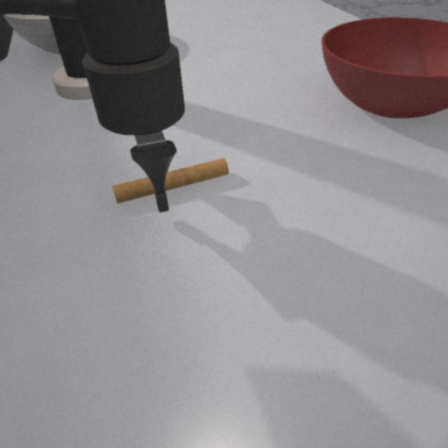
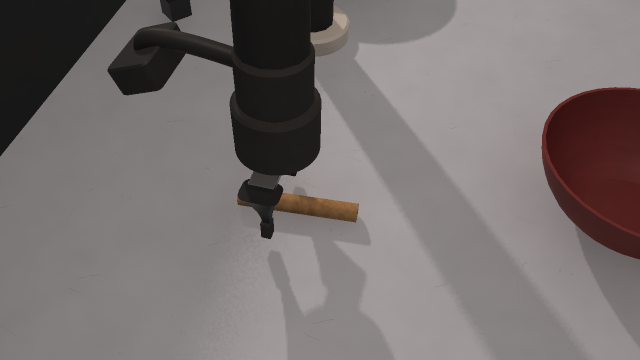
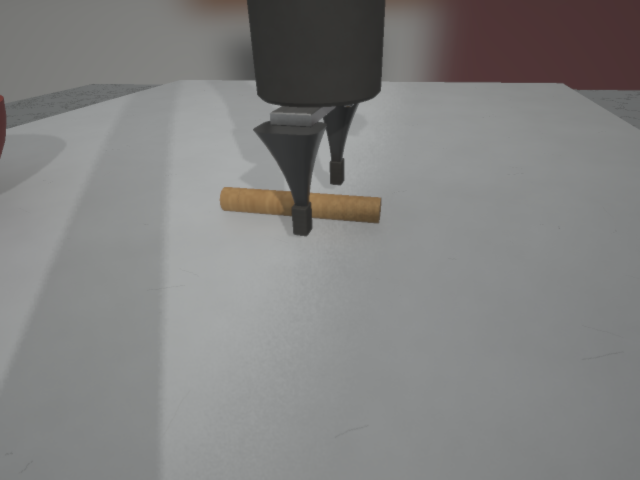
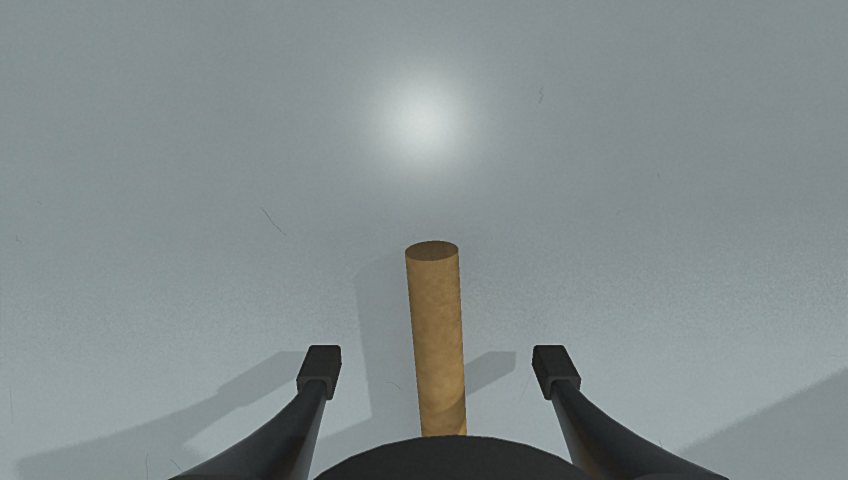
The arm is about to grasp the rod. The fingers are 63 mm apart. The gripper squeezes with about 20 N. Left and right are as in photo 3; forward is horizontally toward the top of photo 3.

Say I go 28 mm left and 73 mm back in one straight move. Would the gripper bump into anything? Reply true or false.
true
